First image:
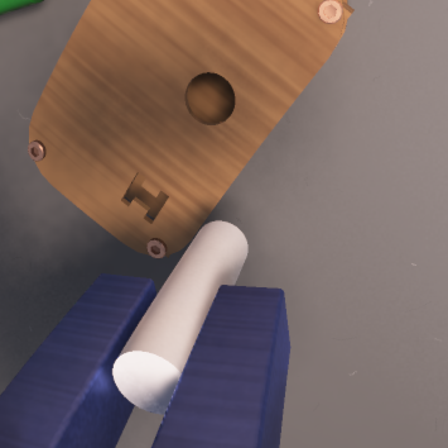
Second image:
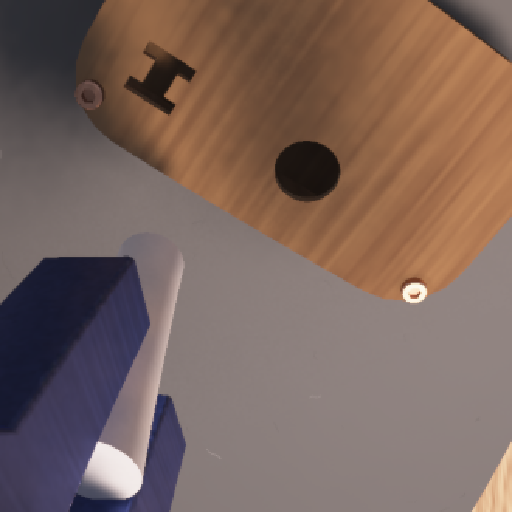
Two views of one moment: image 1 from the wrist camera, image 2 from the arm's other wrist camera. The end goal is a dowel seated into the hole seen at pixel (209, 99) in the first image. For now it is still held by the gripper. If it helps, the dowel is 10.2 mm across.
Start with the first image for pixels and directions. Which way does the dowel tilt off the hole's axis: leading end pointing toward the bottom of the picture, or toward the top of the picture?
down

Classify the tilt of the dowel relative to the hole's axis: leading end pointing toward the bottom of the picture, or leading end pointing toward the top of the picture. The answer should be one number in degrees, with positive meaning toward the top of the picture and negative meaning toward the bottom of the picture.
-3

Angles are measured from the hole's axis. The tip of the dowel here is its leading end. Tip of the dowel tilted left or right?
Left

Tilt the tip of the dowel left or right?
Right

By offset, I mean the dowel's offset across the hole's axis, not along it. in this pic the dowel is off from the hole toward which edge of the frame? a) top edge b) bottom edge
b
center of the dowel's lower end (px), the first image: [222, 245]
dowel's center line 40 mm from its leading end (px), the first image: [151, 382]
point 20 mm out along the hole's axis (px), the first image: [175, 125]
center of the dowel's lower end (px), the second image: [150, 261]
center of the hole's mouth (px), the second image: [307, 171]
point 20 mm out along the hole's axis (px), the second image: [303, 228]
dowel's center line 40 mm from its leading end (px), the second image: [94, 469]
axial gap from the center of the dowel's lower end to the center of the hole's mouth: 17.4 mm
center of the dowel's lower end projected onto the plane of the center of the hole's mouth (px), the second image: [173, 209]
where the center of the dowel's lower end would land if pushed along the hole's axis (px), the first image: [242, 207]

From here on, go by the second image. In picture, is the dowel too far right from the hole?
No

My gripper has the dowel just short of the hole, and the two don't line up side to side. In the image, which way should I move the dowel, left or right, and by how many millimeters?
Right, 20.2 mm
